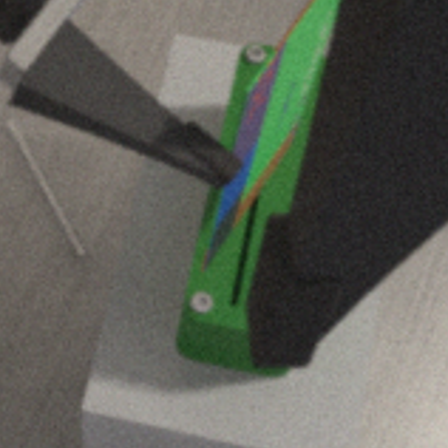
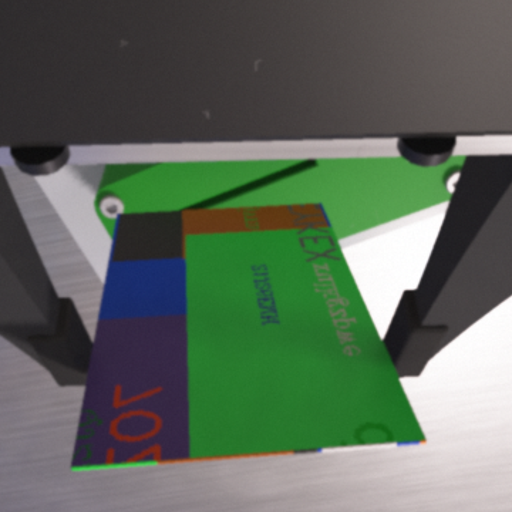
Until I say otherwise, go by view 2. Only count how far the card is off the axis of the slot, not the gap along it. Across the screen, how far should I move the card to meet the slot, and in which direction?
1 mm to the right
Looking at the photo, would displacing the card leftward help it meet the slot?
No
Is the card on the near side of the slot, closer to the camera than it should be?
Yes
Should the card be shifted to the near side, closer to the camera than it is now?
No
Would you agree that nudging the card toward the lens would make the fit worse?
Yes
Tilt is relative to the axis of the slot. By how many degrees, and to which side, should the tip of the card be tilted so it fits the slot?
2° to the right
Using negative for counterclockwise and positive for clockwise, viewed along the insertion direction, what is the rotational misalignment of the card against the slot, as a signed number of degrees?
+20°
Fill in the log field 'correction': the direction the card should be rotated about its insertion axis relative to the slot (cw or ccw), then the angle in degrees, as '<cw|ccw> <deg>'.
ccw 20
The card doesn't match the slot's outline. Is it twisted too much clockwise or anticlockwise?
clockwise
